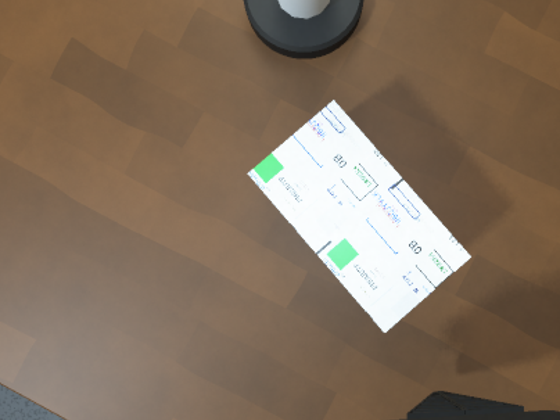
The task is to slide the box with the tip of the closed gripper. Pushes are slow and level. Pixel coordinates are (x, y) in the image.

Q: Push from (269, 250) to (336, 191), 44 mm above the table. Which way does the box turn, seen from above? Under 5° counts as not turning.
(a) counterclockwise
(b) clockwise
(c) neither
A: b
